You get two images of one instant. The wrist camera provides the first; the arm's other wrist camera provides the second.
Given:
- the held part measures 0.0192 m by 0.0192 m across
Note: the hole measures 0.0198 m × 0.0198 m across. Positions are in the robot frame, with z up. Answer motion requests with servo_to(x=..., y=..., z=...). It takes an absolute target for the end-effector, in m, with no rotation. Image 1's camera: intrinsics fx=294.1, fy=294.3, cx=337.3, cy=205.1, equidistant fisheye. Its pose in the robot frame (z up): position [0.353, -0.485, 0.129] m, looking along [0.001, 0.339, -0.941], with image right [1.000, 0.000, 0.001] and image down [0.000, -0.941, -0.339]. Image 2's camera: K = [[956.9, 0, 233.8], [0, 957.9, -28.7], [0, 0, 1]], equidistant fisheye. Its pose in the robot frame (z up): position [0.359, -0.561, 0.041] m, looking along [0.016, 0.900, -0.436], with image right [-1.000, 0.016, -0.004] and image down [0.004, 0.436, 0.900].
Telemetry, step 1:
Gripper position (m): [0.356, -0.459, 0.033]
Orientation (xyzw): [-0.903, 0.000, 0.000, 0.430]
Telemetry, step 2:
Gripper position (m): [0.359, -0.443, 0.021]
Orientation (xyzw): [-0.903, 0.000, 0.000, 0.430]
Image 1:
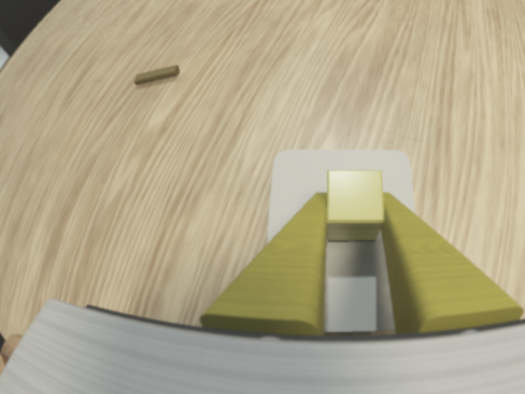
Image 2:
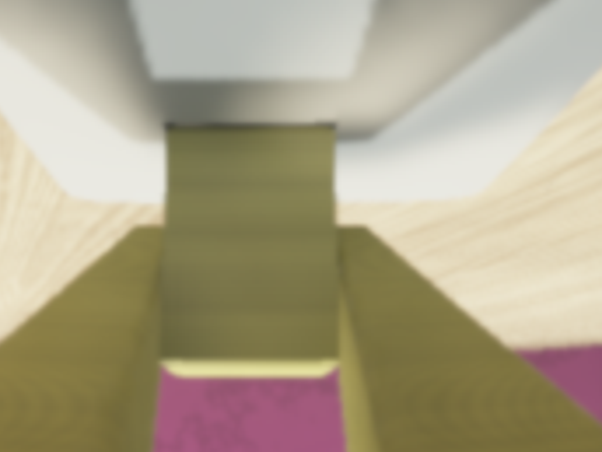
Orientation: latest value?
[-0.903, 0.000, 0.000, 0.430]
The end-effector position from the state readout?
[0.359, -0.443, 0.021]
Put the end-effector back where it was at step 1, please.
servo_to(x=0.356, y=-0.459, z=0.033)
